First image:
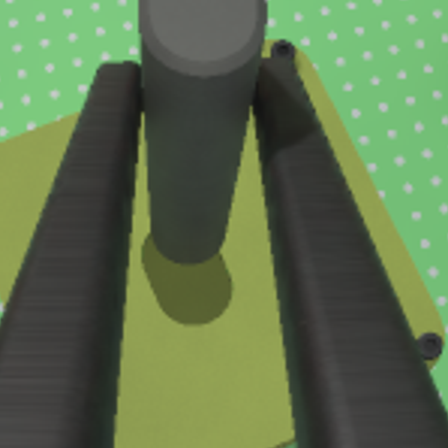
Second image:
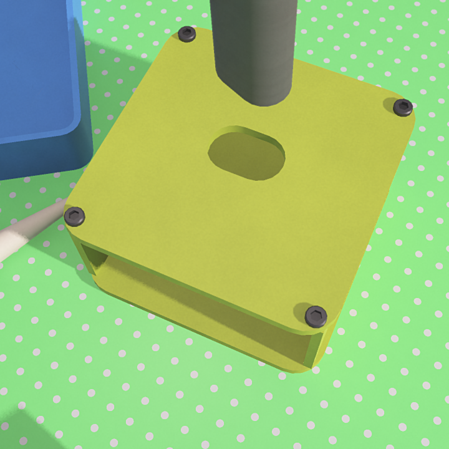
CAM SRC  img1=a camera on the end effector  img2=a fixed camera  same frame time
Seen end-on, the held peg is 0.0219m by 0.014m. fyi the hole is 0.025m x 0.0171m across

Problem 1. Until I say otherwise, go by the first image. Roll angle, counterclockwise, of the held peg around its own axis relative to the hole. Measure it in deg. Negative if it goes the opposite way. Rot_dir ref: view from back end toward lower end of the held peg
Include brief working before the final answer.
Across its lower end, its midline runs from [156, 209] to [219, 208]
Matched to the hole, that would run from [159, 220] to [216, 197]
So it's rolled about 22° clockwise
Answer: -22
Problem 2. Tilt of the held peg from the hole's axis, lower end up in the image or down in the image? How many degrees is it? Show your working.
Lower end at [187, 209]
50 mm back along its center line: [193, 113]
If it were straight, that would be at [185, 112]
The difference has a component of 1.7 px down in the image
At about 6.54 px/mm, that's 1.7 / 6.54 = 0.3 mm
Its back end leans asin(0.3 / 50) = 0° that way
Answer: 0°
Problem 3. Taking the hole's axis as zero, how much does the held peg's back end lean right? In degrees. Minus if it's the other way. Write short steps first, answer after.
Lower end at [187, 209]
50 mm back along its center line: [193, 113]
If it were straight, that would be at [185, 112]
The difference has a component of 8.3 px right
At about 6.97 px/mm, that's 8.3 / 6.97 = 1.2 mm
Its back end leans asin(1.2 / 50) = 1° that way, so its lower end points left
Answer: +1
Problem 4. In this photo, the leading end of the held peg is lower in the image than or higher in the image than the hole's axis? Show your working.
Lower end at [187, 209], hole at [186, 271]
Gap along the axis ≈ 39.6 mm
Pushed straight in, it lands at [189, 258]
Its miss has a component of 12.9 px up in the image
Scale that way ≈ 4.4 px/mm
Offset = 12.9 / 4.4 = 2.9 mm
Answer: Higher
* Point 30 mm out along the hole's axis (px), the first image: [185, 237]
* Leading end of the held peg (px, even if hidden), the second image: [253, 78]
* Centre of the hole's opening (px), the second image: [246, 152]
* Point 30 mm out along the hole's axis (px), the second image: [246, 93]
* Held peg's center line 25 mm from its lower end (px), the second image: [252, 8]
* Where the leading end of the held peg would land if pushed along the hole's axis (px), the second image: [251, 159]
